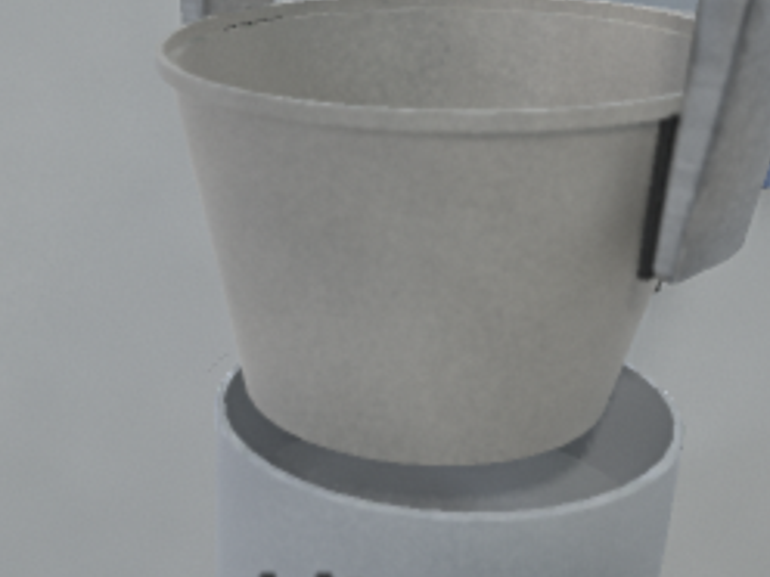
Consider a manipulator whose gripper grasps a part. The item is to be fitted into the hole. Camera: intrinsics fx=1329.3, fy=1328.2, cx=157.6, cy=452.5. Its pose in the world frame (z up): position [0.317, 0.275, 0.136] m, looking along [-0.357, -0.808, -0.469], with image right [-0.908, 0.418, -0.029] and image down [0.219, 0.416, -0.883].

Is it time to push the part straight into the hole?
Yes. It's lined up and straight, so guide it straight in.

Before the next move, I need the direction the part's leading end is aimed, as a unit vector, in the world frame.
[0.00, 0.00, -1.00]

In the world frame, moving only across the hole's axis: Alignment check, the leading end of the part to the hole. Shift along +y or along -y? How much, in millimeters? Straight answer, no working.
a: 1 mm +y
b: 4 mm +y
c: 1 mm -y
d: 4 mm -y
b

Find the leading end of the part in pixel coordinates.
(421, 381)

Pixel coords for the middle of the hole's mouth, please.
(442, 401)

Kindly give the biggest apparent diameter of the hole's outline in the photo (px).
451

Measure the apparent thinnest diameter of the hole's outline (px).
191

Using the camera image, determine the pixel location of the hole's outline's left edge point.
(227, 387)

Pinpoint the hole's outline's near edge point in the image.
(436, 510)

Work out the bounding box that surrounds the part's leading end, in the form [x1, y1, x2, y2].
[246, 315, 605, 465]

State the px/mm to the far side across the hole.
3.1

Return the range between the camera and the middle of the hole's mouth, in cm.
19.0 cm

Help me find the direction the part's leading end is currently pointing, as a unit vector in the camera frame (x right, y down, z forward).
[0.03, 0.88, 0.47]

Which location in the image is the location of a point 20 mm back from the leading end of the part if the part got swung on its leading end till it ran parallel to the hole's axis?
(431, 246)

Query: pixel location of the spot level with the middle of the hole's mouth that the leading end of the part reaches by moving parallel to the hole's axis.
(421, 392)
